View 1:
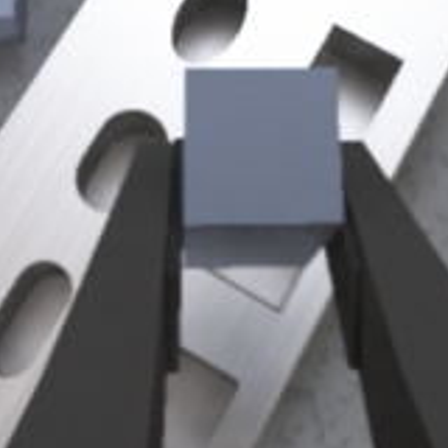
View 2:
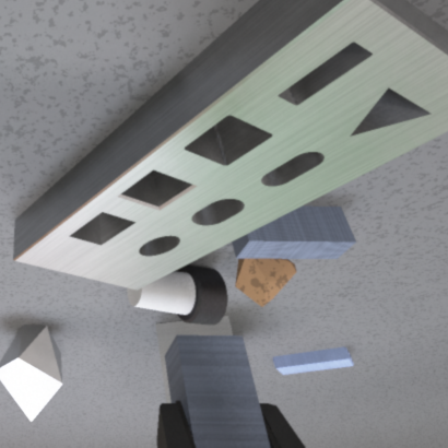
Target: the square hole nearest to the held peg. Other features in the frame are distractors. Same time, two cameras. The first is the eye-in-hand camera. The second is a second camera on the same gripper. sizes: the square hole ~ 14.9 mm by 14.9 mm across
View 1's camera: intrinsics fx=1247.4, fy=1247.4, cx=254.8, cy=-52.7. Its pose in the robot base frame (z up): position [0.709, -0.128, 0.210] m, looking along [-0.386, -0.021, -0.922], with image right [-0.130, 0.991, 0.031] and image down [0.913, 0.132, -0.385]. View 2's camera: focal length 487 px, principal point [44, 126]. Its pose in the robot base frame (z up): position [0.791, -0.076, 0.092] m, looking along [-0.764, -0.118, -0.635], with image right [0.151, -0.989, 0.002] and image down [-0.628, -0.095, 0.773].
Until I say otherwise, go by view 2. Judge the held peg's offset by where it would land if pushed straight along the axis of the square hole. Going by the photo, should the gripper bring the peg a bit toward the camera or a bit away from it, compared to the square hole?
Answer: A bit away from the camera, 2 mm.
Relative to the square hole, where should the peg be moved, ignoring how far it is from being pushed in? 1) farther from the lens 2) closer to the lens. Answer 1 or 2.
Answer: 1
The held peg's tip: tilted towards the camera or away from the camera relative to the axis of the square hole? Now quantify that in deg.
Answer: 3° away
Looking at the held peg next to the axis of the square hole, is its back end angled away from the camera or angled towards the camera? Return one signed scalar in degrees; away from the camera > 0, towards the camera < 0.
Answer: -3
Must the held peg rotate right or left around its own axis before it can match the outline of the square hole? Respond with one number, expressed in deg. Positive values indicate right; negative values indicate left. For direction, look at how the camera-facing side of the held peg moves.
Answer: 31
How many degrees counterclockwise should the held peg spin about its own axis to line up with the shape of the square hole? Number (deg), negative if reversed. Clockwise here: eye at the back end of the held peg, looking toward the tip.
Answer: -31
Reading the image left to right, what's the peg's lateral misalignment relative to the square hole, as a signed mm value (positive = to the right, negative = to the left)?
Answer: +4 mm
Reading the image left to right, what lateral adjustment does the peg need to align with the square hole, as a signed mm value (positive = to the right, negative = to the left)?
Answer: -4 mm
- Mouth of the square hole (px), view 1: [259, 239]
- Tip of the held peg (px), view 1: [244, 206]
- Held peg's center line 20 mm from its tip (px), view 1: [252, 178]
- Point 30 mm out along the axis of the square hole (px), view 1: [267, 200]
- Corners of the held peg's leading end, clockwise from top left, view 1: [185, 147], [302, 146], [306, 266], [185, 268]
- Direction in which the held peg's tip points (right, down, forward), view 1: [-0.05, 0.34, 0.94]
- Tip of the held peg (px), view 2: [201, 346]
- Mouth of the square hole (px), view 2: [156, 191]
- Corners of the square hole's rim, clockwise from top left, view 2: [120, 196], [153, 171], [193, 186], [159, 209]
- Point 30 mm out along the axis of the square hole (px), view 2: [174, 293]
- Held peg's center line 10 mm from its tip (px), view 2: [211, 394]
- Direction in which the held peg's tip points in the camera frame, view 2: [0.01, -0.74, 0.67]
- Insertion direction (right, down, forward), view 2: [0.00, -0.77, 0.63]
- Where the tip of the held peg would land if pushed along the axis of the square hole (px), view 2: [170, 185]
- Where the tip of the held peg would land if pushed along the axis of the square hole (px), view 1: [238, 261]
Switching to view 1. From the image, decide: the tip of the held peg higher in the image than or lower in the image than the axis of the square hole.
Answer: Lower
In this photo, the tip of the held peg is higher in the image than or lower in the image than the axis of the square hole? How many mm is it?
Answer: 3 mm lower
